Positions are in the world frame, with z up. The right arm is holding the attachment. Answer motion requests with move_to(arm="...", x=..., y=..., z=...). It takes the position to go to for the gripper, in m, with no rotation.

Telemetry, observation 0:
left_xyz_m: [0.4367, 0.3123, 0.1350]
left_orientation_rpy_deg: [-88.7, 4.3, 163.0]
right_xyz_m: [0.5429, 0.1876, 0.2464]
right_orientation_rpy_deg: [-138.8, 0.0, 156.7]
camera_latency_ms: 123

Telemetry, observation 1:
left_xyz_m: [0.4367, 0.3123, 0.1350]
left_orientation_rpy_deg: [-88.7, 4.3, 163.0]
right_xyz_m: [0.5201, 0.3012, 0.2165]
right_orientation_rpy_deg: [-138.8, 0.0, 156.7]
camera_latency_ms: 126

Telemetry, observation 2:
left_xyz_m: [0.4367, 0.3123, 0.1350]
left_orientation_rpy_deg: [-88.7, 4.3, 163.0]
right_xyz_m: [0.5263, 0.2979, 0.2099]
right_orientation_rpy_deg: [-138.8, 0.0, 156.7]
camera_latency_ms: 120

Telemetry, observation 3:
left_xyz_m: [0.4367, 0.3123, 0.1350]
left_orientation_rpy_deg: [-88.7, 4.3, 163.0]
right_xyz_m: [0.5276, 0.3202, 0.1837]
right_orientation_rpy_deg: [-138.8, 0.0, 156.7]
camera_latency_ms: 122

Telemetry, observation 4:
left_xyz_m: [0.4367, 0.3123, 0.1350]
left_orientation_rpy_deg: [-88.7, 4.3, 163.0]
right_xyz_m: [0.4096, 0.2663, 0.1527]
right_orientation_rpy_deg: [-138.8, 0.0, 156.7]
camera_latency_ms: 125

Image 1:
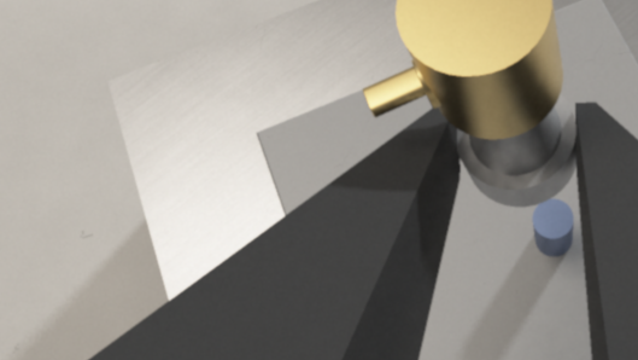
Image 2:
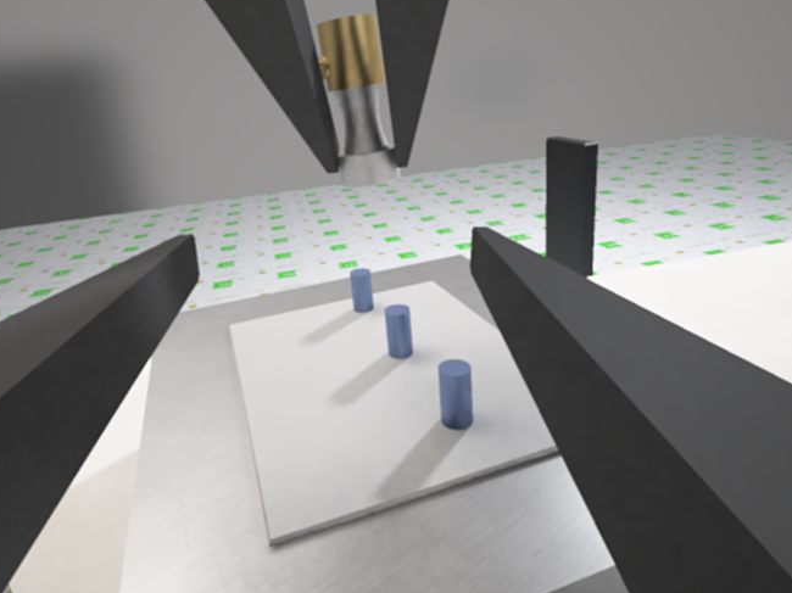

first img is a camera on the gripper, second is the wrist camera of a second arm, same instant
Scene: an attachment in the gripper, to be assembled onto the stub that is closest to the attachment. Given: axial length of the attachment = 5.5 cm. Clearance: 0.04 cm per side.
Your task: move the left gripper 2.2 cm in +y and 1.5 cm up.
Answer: move_to(arm="left", x=0.4367, y=0.3343, z=0.1500)

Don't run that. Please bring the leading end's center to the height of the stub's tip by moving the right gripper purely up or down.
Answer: move_to(arm="right", x=0.4096, y=0.2663, z=0.0989)

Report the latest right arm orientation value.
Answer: [-138.8, 0.0, 156.7]
